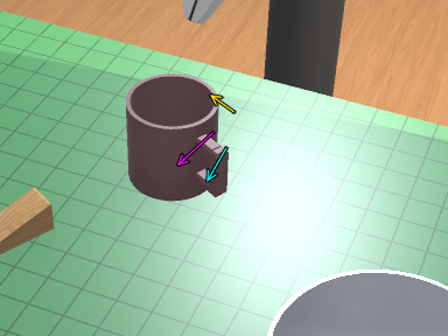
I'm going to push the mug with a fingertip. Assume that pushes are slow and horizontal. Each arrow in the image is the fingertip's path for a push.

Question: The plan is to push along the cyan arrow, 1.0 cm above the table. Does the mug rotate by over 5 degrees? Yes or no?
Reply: Yes
